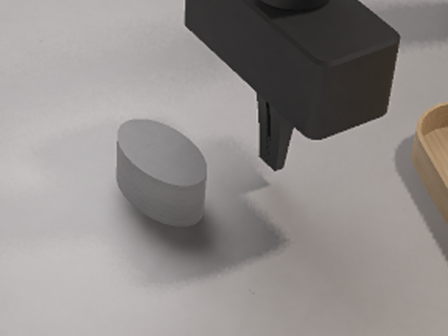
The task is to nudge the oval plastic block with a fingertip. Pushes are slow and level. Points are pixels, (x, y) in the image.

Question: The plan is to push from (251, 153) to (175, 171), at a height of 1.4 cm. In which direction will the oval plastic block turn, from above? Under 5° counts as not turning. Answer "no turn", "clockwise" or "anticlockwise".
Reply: no turn
